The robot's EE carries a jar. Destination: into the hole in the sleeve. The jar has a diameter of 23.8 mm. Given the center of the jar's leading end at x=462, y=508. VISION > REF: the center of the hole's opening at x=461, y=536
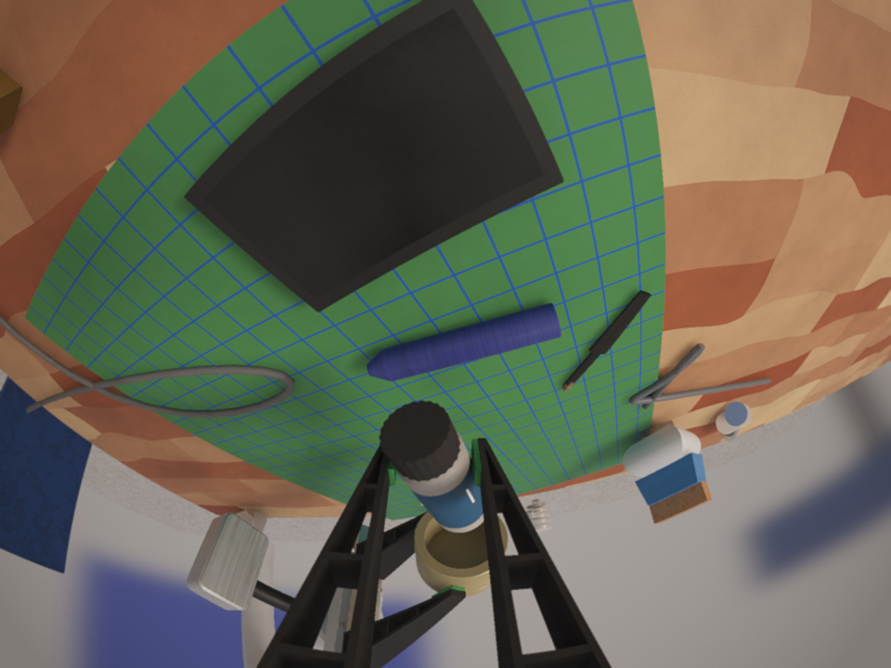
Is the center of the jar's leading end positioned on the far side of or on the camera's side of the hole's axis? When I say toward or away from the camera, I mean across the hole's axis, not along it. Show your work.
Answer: Leading end at x=462, y=508, hole at x=461, y=536
Gap along the axis ≈ 20.6 mm
Pushed straight in, it lands at x=460, y=532
Its miss has a component of 4.3 px away from the camera
Scale that way ≈ 1.81 px/mm
Offset = 4.3 / 1.81 = 2.4 mm
So: Far side
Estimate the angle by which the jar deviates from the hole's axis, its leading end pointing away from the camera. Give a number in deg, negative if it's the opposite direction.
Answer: 12
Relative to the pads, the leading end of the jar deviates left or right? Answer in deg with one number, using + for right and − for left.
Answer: 17
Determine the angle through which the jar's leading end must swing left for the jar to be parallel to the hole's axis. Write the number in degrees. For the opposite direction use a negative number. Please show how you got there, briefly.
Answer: Leading end at x=462, y=508
50 mm back along its center line: x=424, y=447
If it were straight, that would be at x=468, y=422
The difference has a component of 41.4 px left
At about 3.09 px/mm, that's 41.4 / 3.09 = 13.4 mm
Its back end leans asin(13.4 / 50) = 16° that way, so its leading end points right
So: 16
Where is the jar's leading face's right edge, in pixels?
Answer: x=485, y=507
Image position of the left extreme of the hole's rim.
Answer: x=424, y=533
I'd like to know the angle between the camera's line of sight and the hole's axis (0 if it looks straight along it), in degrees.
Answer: 30 deg
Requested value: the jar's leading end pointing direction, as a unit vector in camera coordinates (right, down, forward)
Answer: [0.28, 0.74, 0.61]
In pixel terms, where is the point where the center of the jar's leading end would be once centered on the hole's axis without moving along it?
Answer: x=463, y=512
